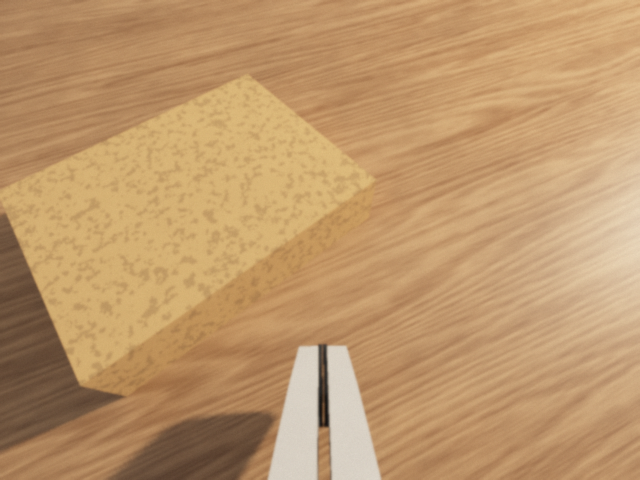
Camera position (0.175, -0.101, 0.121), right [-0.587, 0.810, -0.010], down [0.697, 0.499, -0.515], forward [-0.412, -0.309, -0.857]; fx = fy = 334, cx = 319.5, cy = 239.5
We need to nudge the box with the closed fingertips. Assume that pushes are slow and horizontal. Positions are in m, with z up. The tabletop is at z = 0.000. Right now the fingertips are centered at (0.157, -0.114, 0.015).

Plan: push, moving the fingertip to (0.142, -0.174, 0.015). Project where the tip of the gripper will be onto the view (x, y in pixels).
(217, 226)

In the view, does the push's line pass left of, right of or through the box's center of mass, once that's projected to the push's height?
Through it

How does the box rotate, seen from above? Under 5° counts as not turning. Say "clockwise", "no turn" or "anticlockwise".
no turn
